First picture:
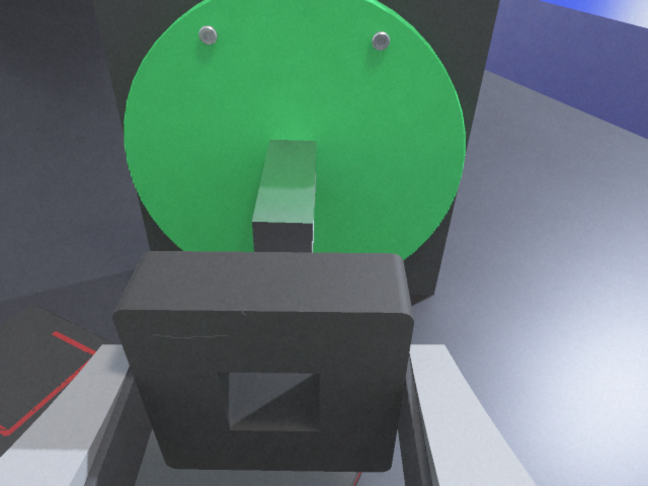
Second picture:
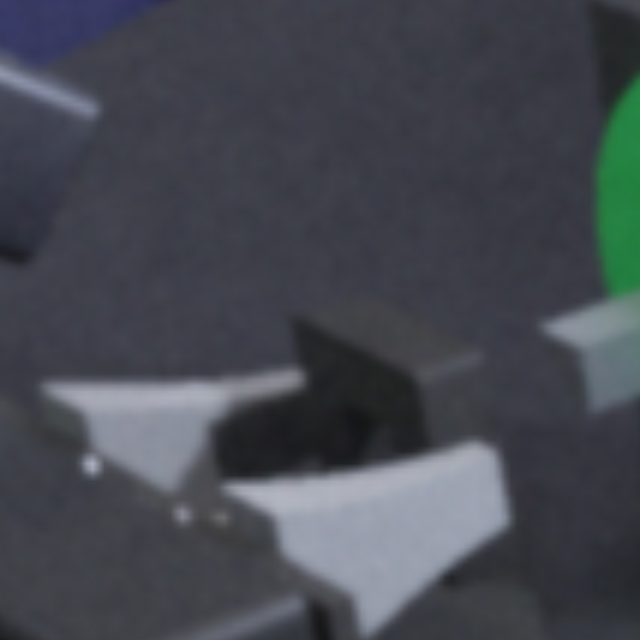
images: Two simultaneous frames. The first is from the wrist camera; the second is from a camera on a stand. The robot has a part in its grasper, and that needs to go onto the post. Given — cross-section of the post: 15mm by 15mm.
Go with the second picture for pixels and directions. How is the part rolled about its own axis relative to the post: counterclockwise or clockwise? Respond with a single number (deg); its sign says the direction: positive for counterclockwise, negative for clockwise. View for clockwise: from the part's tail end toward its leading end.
2
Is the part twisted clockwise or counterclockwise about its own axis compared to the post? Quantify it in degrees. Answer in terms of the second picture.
Counterclockwise, 2 degrees
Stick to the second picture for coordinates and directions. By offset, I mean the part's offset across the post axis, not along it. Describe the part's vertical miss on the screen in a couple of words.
Too far down
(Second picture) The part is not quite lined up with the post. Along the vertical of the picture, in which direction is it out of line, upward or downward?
Downward
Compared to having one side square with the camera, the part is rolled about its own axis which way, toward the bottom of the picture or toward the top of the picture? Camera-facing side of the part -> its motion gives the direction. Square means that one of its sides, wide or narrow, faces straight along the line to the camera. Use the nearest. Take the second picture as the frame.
Down
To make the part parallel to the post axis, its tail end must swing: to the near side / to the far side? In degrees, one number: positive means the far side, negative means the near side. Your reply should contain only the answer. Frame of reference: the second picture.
-1
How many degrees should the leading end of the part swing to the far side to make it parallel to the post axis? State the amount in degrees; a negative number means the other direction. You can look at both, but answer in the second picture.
1
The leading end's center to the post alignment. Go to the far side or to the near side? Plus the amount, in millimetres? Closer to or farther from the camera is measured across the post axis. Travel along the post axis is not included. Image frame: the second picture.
Far side, 1 mm
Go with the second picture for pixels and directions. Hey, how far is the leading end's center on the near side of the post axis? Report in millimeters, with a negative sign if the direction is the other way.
1
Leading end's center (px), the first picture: (278, 341)
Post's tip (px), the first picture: (283, 246)
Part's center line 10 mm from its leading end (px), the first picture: (274, 381)
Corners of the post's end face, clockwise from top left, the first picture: (251, 221), (312, 223), (312, 269), (255, 268)
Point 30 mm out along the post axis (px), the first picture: (272, 335)
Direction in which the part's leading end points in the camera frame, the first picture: [0.02, -0.60, 0.80]
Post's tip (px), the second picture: (565, 370)
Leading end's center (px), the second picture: (440, 426)
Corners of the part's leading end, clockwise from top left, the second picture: (356, 288), (486, 350), (524, 566), (397, 497)
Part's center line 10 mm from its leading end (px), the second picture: (395, 443)
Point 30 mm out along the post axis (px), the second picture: (437, 418)
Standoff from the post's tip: 31 mm
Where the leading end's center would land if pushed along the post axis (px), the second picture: (569, 377)
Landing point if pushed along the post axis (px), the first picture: (288, 250)
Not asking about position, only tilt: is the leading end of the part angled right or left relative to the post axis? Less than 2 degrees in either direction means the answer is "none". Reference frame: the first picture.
none
